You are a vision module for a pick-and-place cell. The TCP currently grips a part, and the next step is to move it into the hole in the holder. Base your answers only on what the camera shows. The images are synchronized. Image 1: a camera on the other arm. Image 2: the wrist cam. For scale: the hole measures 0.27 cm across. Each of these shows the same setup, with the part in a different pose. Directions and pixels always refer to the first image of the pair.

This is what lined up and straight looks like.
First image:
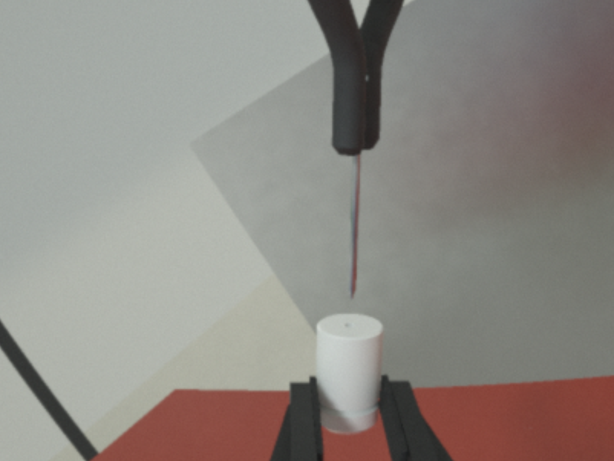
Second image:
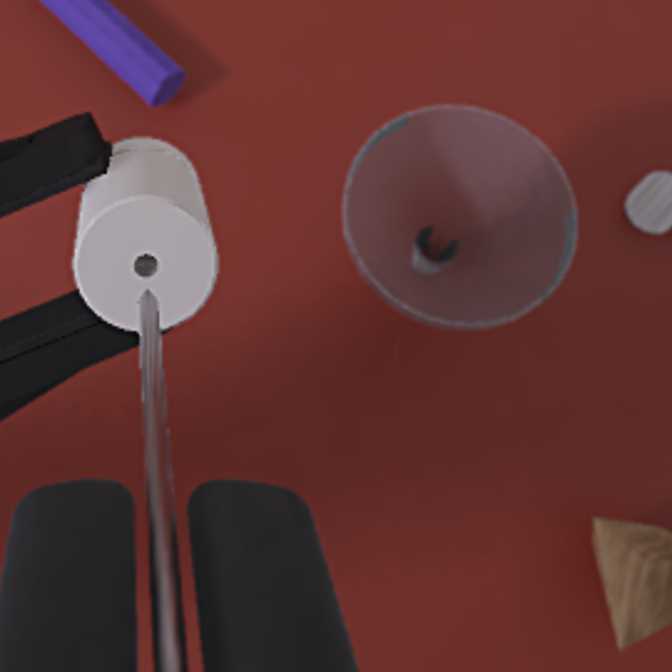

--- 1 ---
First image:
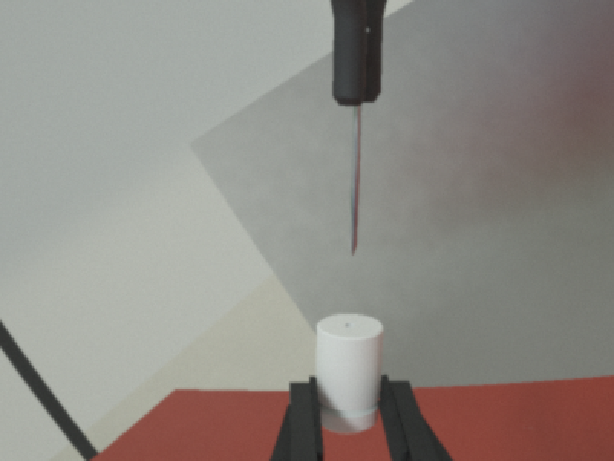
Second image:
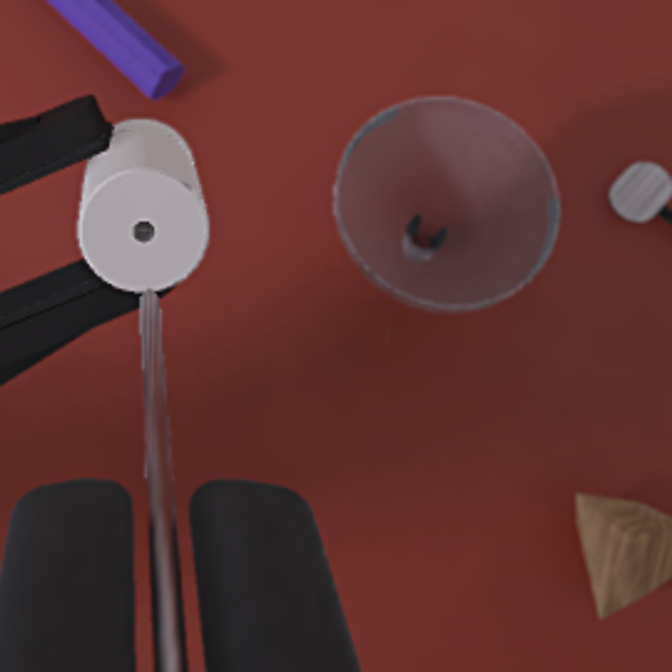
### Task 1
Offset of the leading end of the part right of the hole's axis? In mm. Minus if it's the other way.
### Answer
-0.1
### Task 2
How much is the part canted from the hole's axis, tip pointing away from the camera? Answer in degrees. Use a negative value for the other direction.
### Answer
0
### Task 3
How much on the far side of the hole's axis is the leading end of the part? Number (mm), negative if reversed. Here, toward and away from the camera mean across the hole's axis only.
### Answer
0.2
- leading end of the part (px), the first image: [352, 256]

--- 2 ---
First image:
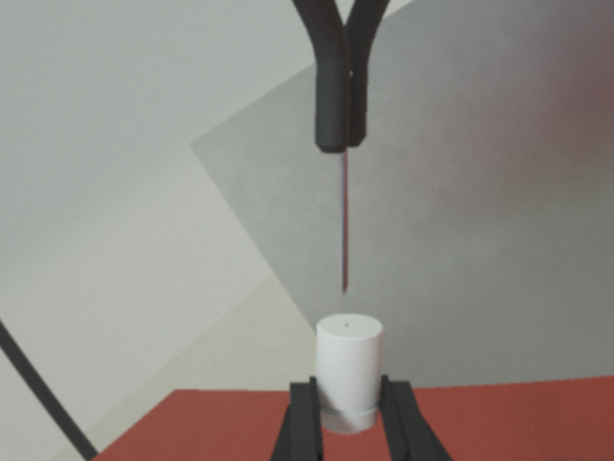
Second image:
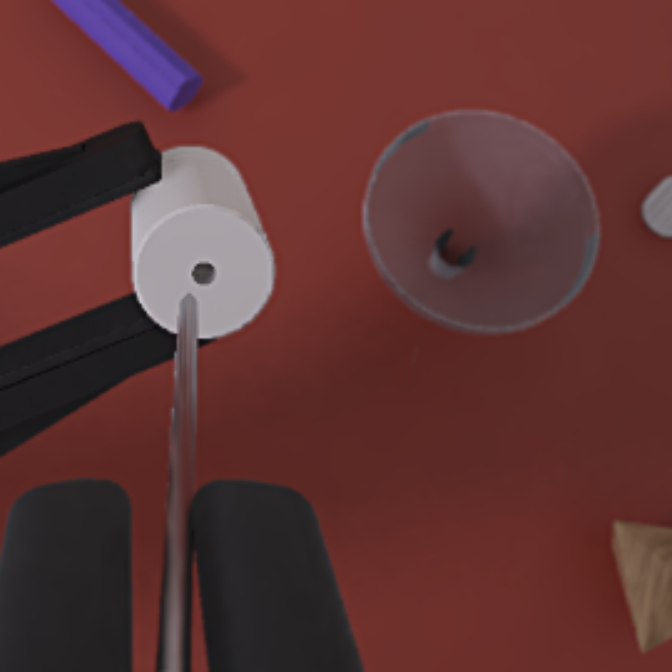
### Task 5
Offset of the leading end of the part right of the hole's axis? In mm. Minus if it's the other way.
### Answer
-1.8
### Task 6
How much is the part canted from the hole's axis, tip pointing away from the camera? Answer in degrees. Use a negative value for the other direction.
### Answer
5
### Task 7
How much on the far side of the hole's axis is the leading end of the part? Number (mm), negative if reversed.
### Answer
-1.7
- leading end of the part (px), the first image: [343, 296]

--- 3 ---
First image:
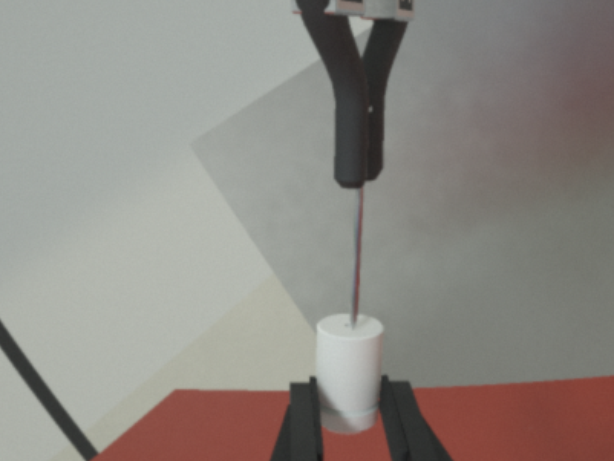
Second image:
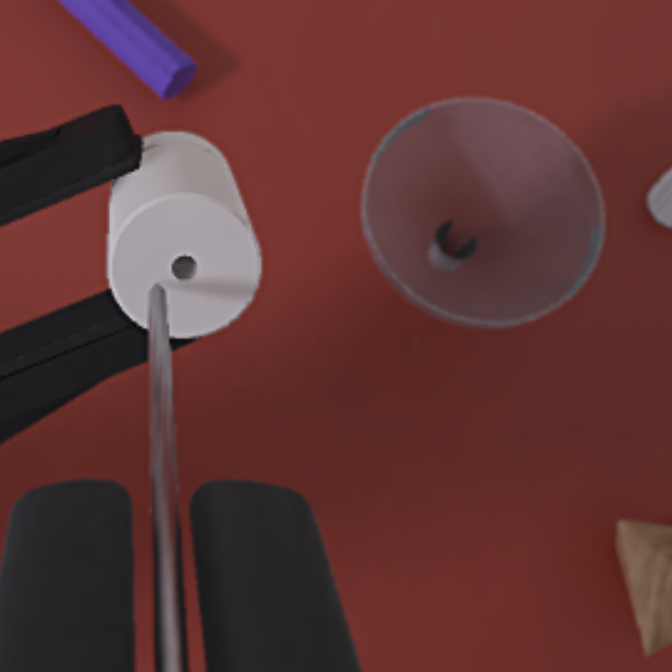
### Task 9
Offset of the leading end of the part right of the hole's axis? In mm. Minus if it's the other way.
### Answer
0.6
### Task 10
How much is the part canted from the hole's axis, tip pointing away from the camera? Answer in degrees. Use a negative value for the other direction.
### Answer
1
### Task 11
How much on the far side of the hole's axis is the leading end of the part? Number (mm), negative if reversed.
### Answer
-3.2
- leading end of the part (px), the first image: [353, 329]
